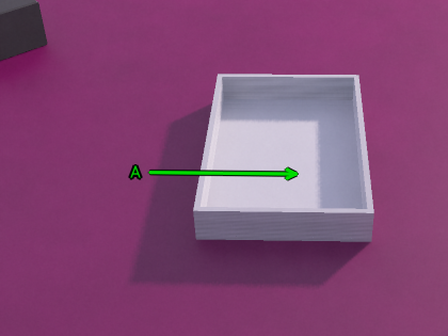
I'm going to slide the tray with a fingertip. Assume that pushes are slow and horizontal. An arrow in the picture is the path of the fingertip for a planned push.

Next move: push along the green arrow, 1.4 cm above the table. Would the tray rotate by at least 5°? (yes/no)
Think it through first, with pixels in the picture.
The push goes from [150, 172] to [295, 173].
In the picture, it goes mostly right.
The center of mass is at [286, 154]. Projected to the push's height, it's at [285, 146].
The push's line passes below the center of mass.
Pushing right, below the center of mass, turns it counterclockwise.
Answer: yes
